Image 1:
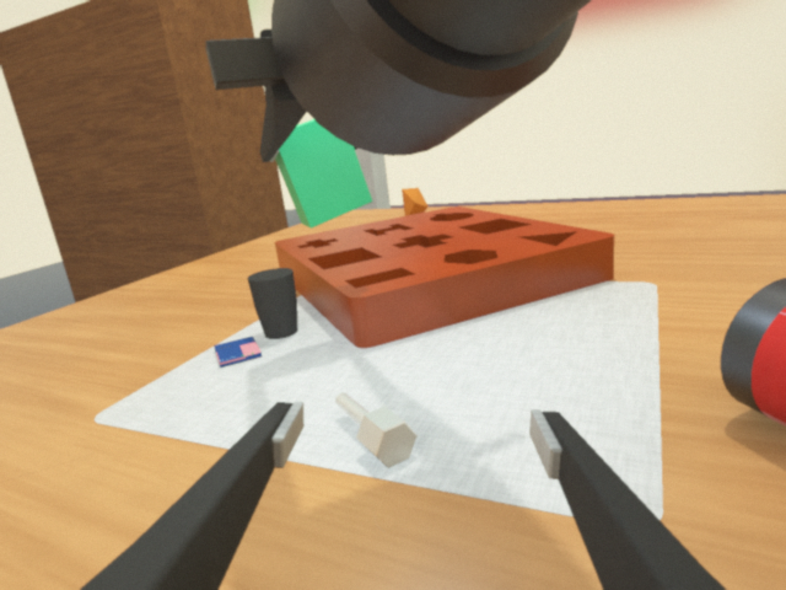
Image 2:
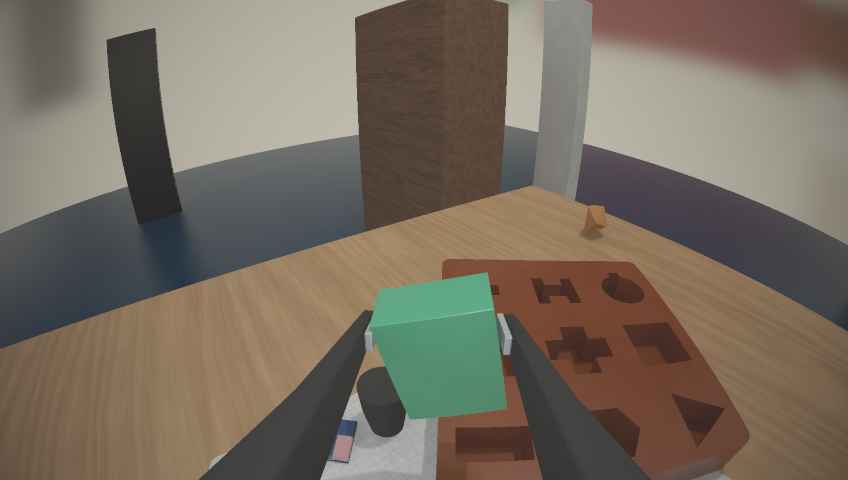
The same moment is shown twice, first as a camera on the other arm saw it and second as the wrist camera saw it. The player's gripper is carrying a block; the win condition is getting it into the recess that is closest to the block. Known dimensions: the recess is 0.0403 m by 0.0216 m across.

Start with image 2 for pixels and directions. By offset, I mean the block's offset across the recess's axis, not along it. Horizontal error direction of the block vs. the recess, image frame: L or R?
L
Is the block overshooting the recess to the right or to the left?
left
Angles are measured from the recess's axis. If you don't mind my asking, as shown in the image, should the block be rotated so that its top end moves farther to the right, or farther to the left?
Its top end should move 13° farther to the right.
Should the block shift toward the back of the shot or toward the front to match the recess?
Toward the back
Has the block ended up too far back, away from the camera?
No
